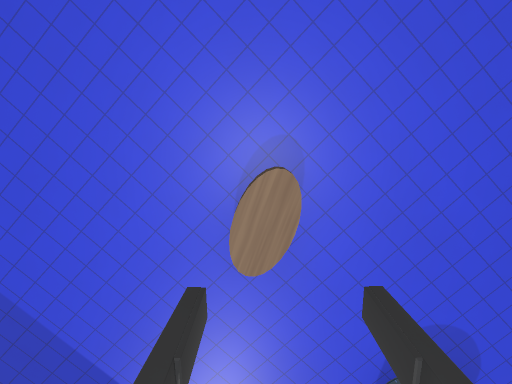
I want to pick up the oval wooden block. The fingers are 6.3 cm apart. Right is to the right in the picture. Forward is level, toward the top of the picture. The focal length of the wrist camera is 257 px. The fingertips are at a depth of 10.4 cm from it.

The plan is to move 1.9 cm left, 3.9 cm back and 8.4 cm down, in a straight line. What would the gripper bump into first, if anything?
Nothing

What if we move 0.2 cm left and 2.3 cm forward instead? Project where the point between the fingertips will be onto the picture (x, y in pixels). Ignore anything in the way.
[279, 247]

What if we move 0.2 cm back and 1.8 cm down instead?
[280, 281]

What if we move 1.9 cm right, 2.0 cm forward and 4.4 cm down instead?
[311, 221]

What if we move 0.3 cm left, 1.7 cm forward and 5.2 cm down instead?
[270, 221]

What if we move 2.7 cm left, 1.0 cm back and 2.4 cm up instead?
[208, 374]

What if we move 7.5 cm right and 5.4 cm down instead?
[398, 248]
